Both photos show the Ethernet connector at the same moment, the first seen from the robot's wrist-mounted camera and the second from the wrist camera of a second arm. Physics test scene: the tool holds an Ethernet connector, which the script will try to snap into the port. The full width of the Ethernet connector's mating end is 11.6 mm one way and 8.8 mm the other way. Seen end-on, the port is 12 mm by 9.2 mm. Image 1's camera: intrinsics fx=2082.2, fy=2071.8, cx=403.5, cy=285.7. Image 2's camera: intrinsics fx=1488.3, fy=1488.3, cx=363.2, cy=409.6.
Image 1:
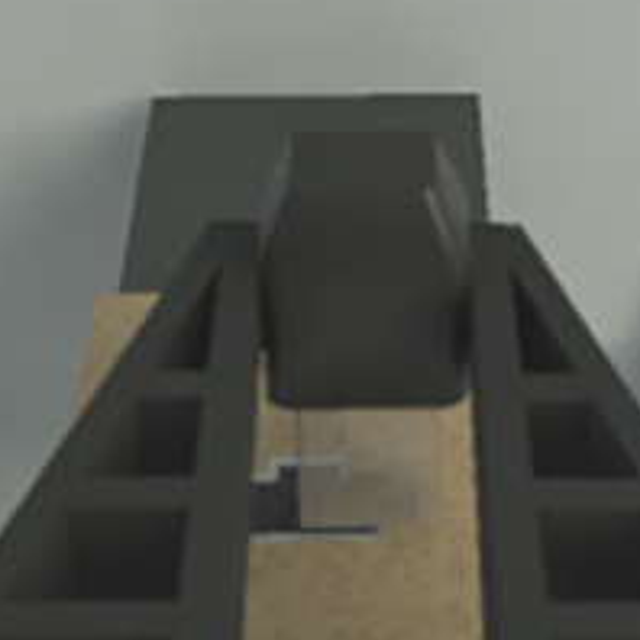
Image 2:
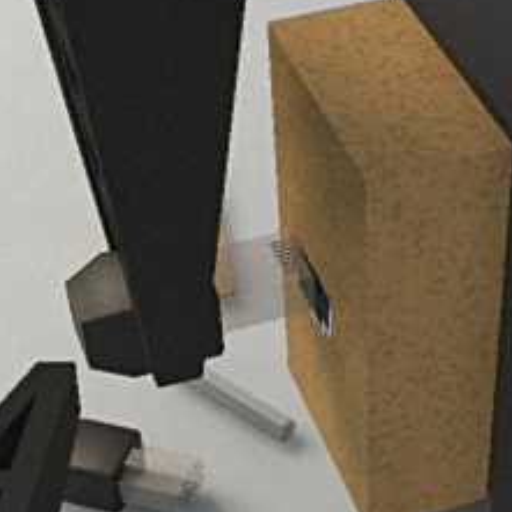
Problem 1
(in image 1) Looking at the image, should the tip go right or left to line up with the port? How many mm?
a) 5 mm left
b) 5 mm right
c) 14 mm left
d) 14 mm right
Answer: a
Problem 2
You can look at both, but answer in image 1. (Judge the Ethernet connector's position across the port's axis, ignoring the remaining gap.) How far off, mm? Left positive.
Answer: -5 mm
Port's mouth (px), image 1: (306, 507)
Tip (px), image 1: (369, 503)
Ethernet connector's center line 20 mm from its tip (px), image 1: (365, 315)
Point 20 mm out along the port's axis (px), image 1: (299, 320)
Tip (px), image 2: (302, 269)
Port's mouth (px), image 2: (315, 289)
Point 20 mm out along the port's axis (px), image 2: (185, 322)
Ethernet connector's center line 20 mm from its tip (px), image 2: (174, 301)
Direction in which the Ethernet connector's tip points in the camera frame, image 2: [0.94, -0.26, 0.24]
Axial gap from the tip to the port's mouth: 0 mm
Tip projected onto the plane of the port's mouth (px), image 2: (303, 268)
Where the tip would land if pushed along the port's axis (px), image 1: (369, 504)
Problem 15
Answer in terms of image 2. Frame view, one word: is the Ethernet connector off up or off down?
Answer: up
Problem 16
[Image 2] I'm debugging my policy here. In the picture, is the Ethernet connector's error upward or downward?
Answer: Upward
